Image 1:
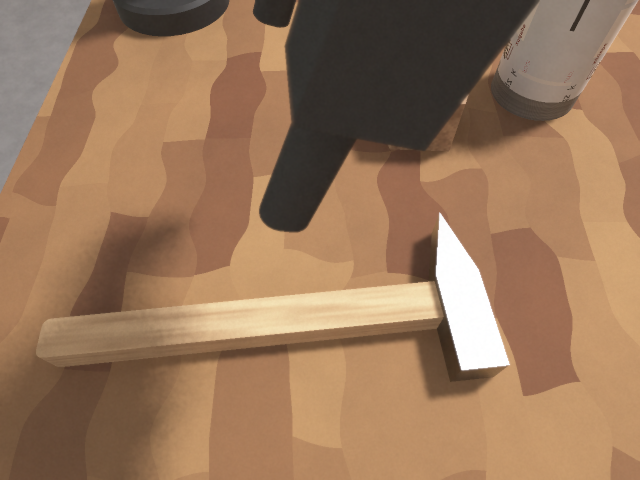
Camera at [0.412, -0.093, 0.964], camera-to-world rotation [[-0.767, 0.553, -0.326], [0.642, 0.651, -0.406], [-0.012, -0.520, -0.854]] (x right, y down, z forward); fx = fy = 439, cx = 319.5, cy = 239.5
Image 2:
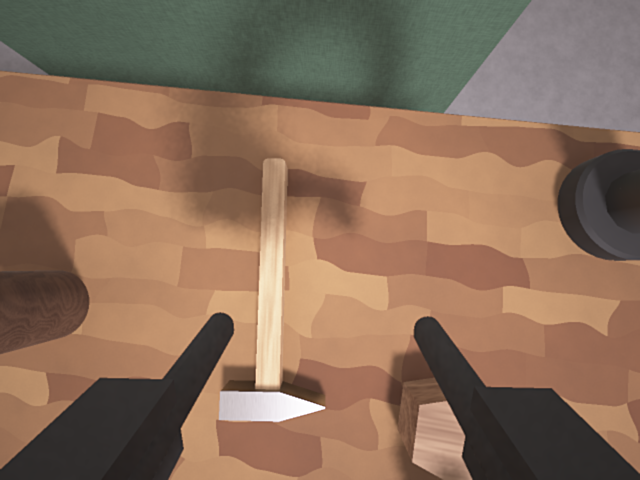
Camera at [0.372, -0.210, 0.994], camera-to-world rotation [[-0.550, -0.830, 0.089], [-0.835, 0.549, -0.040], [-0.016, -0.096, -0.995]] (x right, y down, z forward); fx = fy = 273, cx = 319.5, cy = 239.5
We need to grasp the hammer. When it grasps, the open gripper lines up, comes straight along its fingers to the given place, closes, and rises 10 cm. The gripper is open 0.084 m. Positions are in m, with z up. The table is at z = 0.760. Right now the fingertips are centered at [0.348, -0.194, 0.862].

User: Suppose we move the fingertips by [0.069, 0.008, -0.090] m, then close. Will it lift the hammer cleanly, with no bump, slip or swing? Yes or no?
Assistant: No

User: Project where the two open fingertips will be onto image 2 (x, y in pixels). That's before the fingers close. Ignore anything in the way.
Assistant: [217, 235] and [319, 237]

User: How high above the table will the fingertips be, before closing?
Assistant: 0.012 m
